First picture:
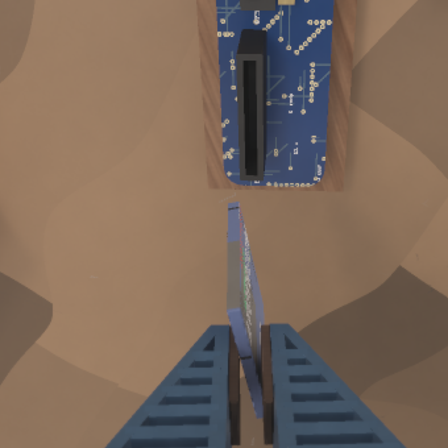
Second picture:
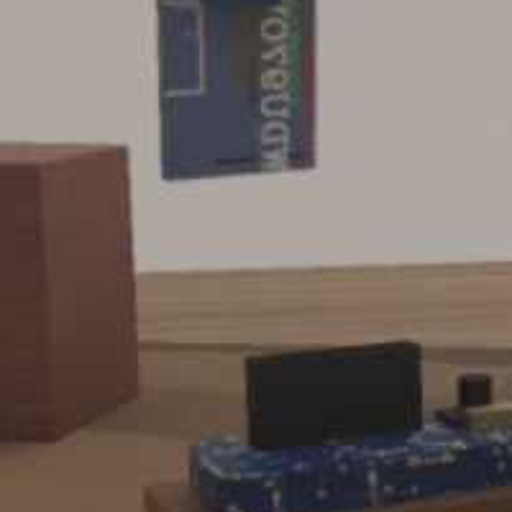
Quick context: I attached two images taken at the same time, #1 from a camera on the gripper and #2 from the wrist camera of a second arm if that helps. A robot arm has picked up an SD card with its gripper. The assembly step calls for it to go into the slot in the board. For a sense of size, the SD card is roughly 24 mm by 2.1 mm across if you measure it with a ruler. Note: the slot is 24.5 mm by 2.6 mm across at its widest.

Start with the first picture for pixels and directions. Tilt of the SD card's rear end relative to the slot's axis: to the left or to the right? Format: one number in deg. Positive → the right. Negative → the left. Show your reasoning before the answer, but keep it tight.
Leading end at [246, 256]
30 mm back along its center line: [248, 360]
If it were straight, that would be at [233, 359]
The difference has a component of 15.5 px to the right
At about 6.11 px/mm, that's 15.5 / 6.11 = 2.5 mm
Its rear end leans asin(2.5 / 30) = 5° that way, so its leading end points to the left
Answer: +5
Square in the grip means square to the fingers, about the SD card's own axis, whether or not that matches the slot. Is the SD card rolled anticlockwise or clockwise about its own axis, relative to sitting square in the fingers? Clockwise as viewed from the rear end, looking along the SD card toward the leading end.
Anticlockwise
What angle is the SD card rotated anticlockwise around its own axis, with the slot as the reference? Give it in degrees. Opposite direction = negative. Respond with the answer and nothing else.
+10
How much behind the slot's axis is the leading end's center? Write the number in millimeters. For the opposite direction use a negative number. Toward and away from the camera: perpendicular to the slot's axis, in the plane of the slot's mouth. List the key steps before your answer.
The first picture: leading end at [246, 256], slot at [250, 121]
The second picture: leading end at [240, 174], slot at [334, 351]
Let g be the gap along the axis, d the offset away from the first picture's camera, and s the offset to the right in the first picture
s ≈ 3.0 mm
In the first picture it looks 24.3 mm out along the axis: 0.42 g + 0.91 d - 0.02 s = 24.3
In the second picture it looks 26.9 mm out along the axis: 0.98 g - 0.04 d - 0.2 s = 26.9
Solving: g = 28.6 mm, d = 13.6 mm
Answer: +13.6
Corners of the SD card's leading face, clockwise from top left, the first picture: [227, 202], [239, 200], [263, 304], [253, 305]
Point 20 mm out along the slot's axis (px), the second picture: [330, 224]
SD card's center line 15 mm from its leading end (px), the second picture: [239, 73]
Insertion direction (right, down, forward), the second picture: [-0.01, 0.99, 0.17]
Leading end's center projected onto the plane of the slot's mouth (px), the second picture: [247, 361]
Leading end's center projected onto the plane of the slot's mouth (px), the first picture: [256, 182]
